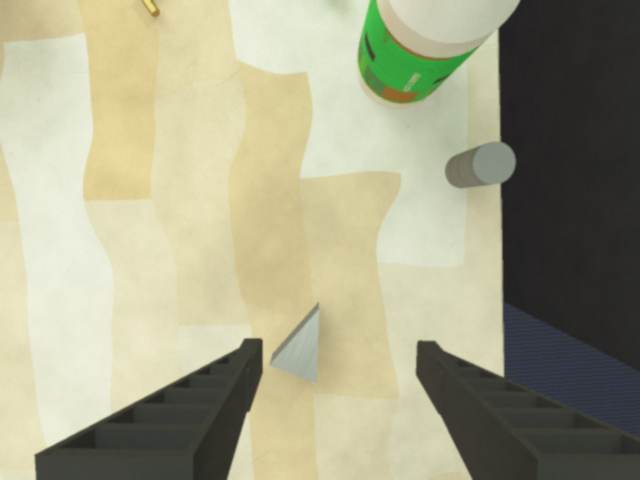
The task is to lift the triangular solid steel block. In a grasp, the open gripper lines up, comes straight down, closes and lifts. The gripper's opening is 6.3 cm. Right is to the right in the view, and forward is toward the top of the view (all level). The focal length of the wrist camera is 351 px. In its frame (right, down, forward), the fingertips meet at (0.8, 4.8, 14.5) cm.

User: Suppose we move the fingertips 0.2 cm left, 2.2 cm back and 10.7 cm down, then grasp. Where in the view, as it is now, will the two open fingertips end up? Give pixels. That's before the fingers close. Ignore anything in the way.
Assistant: (283, 322) and (370, 323)

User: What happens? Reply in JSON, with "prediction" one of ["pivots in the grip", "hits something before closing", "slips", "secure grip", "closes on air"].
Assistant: {"prediction": "closes on air"}
